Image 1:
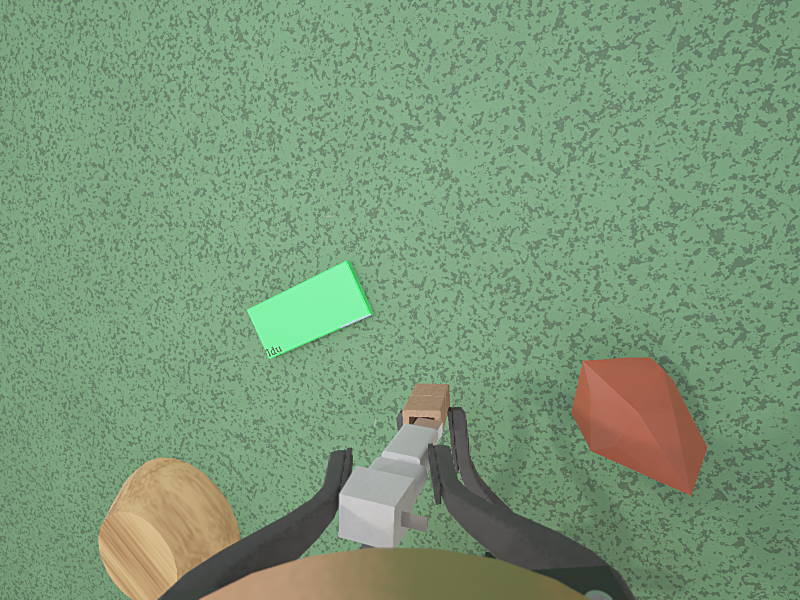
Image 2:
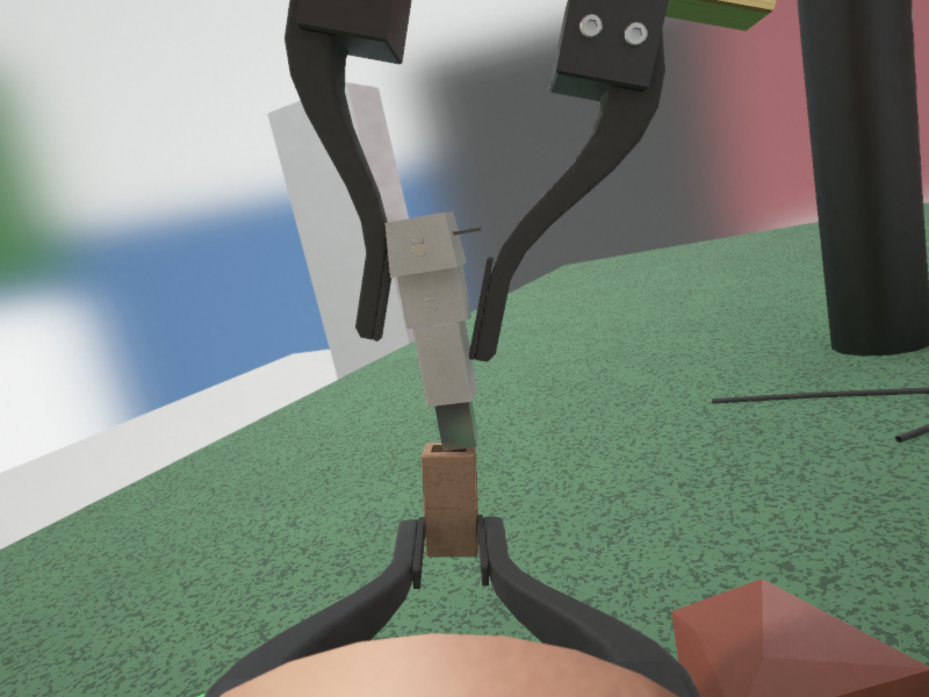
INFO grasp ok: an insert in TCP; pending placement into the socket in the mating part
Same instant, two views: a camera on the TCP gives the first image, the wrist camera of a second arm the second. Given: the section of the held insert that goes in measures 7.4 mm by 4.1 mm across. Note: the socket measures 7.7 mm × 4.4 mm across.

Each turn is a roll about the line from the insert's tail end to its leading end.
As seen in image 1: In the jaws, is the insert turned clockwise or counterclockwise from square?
clockwise
